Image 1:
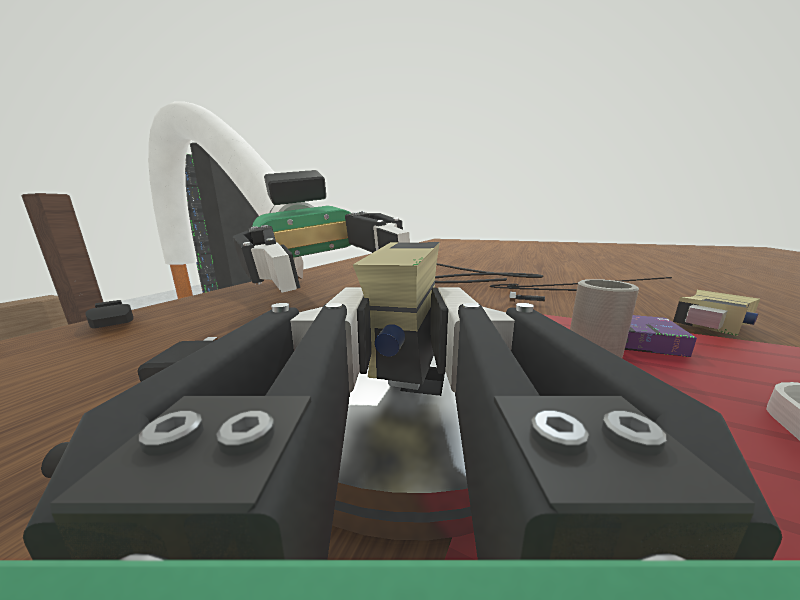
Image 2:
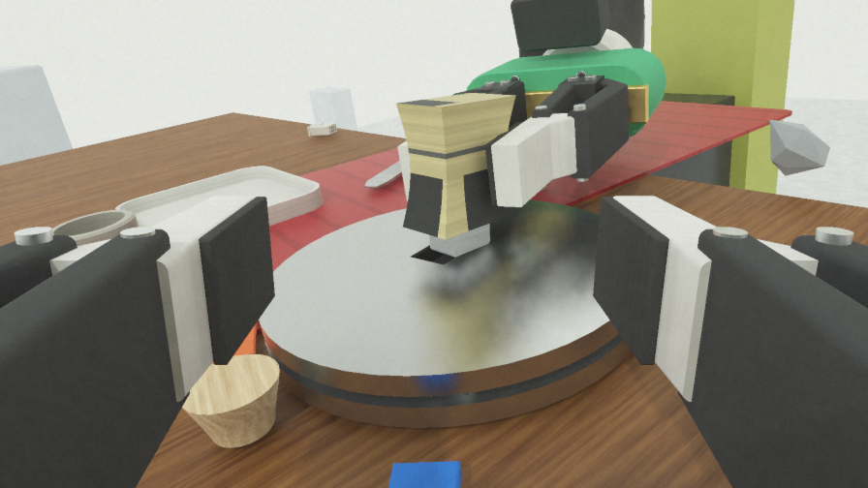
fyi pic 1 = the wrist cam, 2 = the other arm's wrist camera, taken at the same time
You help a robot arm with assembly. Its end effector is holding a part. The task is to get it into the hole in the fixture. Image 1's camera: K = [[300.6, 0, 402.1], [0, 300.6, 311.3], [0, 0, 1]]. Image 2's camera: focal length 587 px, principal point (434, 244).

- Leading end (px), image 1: (409, 375)
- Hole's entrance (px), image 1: (424, 378)
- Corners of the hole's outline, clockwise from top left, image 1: (411, 365), (443, 368), (439, 394), (402, 390)
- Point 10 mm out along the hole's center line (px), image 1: (424, 358)
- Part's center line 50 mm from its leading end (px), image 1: (402, 266)
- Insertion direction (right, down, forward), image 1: [0.00, 0.95, 0.30]
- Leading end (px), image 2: (460, 246)
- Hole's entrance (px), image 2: (445, 248)
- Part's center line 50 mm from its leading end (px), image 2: (457, 114)
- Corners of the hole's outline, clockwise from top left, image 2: (412, 256), (448, 235), (478, 241), (443, 263)
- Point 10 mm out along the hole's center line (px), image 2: (442, 225)
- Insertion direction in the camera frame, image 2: [0.13, 0.91, 0.39]
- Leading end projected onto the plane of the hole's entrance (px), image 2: (460, 250)
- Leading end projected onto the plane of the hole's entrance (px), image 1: (409, 378)

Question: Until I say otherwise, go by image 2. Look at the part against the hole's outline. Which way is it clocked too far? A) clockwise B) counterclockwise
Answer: A

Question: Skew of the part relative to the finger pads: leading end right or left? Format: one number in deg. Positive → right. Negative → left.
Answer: -4

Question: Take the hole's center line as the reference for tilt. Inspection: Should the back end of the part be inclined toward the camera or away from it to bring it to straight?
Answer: The back end should be inclined 3° toward the camera.

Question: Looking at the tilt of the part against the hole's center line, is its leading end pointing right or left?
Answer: Left

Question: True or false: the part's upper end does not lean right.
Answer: false

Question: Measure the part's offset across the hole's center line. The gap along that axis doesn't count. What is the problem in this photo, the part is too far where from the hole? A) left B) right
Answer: B

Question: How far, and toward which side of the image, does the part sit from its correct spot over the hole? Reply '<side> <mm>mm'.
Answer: right 6mm

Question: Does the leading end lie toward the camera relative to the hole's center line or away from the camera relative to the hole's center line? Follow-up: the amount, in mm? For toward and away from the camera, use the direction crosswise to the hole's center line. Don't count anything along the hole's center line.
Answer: Toward, 4 mm

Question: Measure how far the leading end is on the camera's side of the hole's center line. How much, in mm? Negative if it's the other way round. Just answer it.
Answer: 4

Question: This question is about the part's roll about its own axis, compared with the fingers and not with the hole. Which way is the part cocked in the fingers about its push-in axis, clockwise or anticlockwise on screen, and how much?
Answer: clockwise, 17°

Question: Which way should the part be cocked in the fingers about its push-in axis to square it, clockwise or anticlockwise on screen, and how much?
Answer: anticlockwise, 17°
